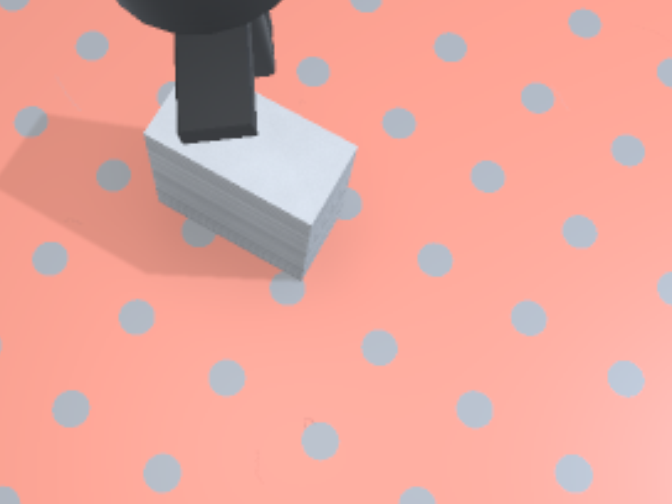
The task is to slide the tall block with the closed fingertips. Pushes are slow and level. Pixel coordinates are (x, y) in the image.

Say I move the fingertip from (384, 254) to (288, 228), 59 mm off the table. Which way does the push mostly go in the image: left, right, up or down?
left

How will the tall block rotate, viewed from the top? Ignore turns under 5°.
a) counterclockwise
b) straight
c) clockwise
c
